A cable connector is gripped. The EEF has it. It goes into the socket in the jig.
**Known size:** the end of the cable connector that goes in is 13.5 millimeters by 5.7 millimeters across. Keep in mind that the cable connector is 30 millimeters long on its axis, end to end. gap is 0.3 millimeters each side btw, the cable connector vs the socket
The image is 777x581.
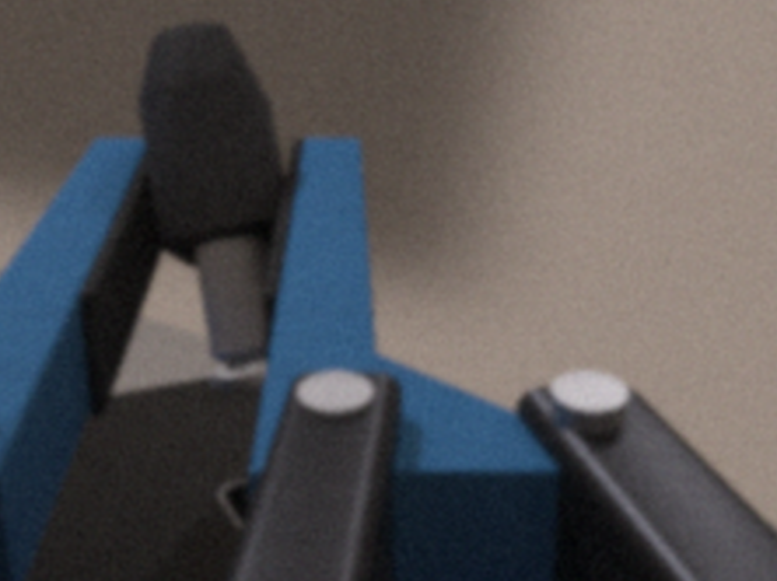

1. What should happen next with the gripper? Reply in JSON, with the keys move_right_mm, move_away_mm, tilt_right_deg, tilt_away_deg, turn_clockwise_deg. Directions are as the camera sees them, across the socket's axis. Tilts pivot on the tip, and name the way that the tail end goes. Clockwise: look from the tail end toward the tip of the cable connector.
{"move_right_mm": -0.1, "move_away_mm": -0.2, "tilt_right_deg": 4, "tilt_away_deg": -20, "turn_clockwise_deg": -20}
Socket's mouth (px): (267, 504)
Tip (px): (252, 358)
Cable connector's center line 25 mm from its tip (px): (205, 94)
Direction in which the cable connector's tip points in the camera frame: [0.19, 0.96, -0.18]
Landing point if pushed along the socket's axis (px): (267, 503)
